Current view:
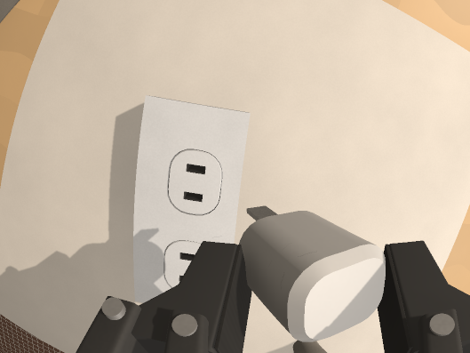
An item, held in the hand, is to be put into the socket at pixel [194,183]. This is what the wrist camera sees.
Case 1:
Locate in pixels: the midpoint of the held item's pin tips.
x=256, y=227
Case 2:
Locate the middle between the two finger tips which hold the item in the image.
x=313, y=272
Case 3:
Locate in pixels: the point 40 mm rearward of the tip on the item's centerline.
x=333, y=289
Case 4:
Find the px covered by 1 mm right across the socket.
2.2
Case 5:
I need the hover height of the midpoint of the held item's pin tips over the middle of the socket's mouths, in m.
0.0427 m
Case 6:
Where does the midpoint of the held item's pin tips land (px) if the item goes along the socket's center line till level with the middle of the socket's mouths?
x=248, y=192
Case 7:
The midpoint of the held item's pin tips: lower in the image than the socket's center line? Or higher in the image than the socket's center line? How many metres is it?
Lower, 0.0044 m
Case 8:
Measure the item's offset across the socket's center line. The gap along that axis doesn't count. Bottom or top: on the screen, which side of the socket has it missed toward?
bottom
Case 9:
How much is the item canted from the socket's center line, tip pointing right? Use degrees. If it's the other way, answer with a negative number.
-19.1
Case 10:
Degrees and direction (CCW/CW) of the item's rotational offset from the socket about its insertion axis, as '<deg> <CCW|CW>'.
8.4 CCW
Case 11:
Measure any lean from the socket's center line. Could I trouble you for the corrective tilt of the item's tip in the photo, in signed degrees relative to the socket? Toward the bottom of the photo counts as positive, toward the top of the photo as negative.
+2.5°
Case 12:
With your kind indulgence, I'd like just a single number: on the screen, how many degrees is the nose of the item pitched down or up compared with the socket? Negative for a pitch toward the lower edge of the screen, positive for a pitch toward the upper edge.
+2.5°
